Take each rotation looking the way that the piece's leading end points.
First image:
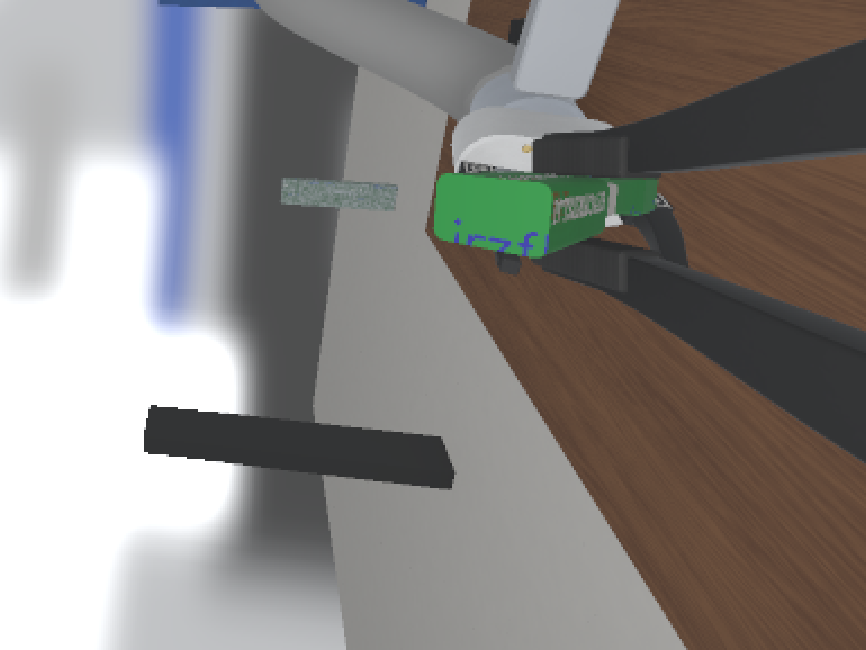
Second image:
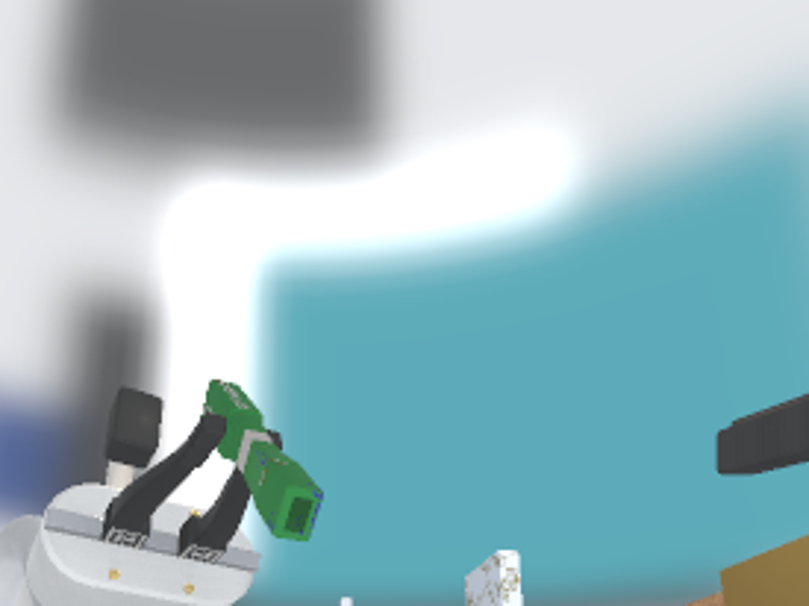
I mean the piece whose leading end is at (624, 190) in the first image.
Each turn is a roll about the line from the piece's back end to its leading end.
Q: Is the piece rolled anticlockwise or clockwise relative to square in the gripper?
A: Clockwise
